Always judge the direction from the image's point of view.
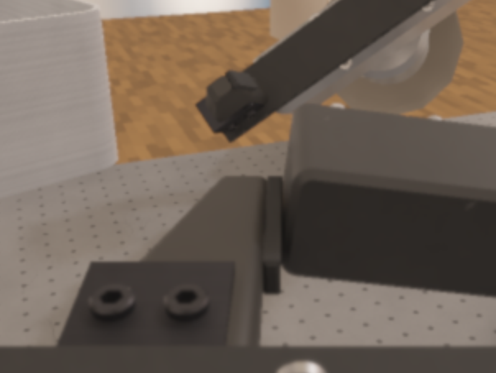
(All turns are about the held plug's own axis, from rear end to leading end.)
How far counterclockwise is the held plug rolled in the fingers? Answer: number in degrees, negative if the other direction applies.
-8
